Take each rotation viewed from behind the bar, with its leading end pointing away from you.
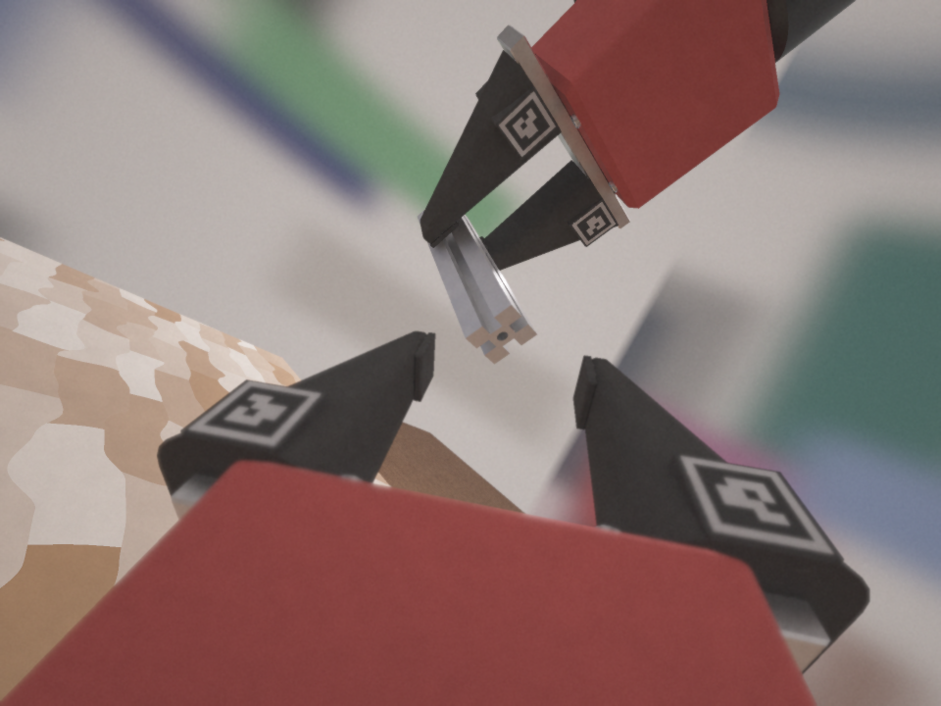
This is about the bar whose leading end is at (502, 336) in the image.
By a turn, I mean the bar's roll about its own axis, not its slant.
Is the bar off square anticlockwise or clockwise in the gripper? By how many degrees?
anticlockwise, 5 deg
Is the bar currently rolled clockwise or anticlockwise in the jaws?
anticlockwise
